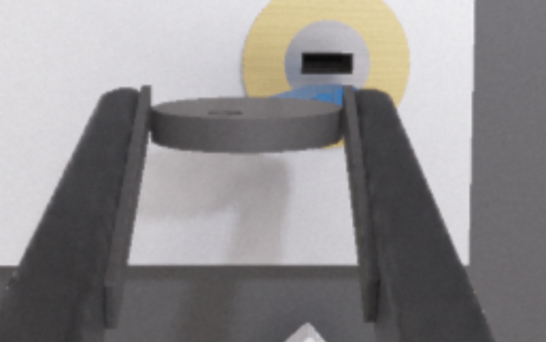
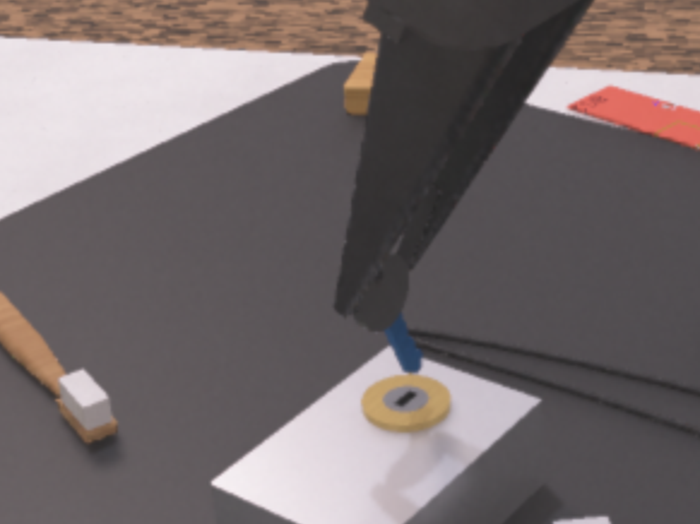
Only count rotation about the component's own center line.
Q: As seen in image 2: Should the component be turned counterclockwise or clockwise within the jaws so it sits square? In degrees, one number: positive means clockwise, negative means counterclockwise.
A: 0
